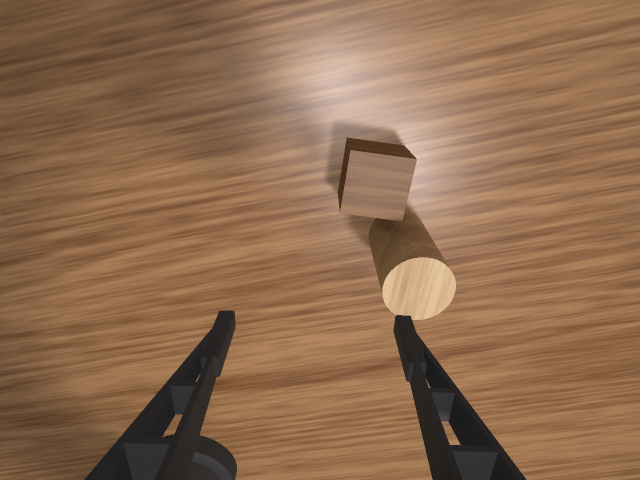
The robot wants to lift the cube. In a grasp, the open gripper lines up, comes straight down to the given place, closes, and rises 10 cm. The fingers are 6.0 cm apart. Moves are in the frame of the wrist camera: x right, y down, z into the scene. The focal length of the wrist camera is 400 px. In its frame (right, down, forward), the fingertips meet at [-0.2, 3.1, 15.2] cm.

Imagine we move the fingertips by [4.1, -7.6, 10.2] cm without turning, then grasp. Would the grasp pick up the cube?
Yes.

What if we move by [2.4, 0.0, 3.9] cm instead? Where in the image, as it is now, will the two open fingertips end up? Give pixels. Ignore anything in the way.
[302, 302] and [428, 306]

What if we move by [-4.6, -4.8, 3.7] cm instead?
[154, 201] and [281, 205]

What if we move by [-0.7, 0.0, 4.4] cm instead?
[239, 301] and [362, 304]

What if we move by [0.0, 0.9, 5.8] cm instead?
[259, 313] and [373, 317]

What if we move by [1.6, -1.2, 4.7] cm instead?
[287, 277] and [408, 280]

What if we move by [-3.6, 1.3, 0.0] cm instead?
[140, 352] and [299, 356]

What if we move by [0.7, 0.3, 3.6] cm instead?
[267, 311] and [395, 314]

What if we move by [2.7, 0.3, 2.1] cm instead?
[308, 317] and [447, 320]
